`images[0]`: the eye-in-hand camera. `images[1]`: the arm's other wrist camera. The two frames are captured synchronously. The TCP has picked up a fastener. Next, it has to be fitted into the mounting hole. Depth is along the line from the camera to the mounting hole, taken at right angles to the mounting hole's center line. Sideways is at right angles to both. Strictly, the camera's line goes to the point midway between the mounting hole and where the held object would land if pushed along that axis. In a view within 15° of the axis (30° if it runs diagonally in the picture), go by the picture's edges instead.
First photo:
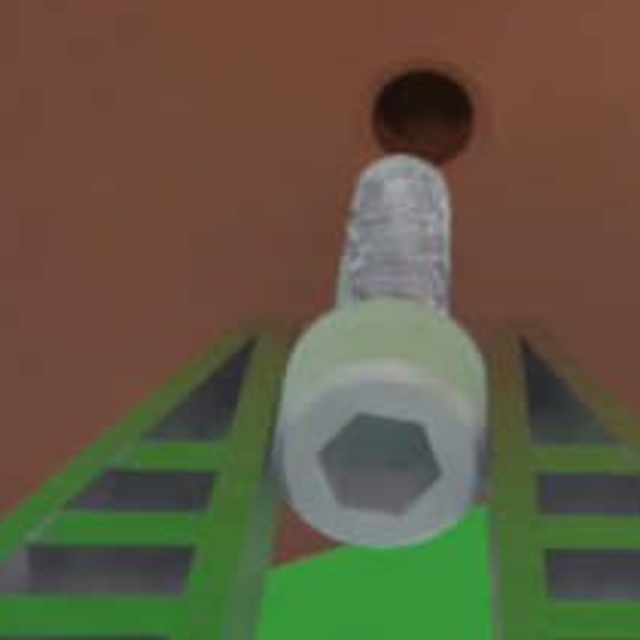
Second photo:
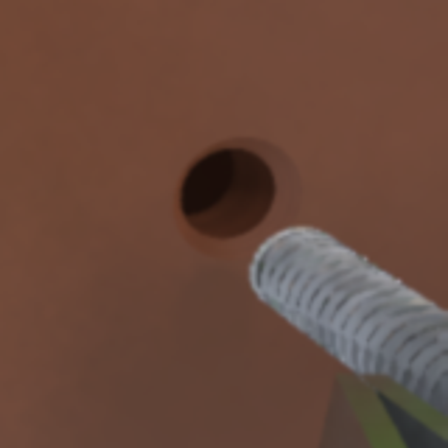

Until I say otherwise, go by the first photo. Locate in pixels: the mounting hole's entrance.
[422, 125]

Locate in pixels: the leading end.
[401, 197]

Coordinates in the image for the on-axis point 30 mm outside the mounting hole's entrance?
[406, 358]

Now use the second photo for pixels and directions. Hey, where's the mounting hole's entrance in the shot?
[237, 199]

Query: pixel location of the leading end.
[292, 265]

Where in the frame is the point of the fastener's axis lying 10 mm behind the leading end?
[405, 346]

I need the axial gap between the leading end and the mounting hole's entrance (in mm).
8.1 mm

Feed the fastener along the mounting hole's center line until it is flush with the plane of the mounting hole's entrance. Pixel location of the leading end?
[219, 222]

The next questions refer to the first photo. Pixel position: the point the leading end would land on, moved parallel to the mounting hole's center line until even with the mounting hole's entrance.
[406, 150]

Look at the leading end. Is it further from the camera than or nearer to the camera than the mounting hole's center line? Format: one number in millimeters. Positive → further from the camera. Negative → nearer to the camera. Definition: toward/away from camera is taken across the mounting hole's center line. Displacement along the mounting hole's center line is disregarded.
1.9

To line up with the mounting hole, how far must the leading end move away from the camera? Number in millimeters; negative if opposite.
-1.9

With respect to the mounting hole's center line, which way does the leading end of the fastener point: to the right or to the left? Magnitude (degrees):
Left, 1°

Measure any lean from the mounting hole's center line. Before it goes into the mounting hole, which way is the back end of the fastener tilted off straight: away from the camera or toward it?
The back end is tilted 4° away from the camera.

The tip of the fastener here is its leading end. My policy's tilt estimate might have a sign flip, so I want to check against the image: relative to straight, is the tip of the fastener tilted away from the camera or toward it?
The tip is tilted toward the camera.

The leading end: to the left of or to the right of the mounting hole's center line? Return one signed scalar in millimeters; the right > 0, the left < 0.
-0.9

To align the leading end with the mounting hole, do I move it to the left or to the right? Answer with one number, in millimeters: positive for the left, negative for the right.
-0.9
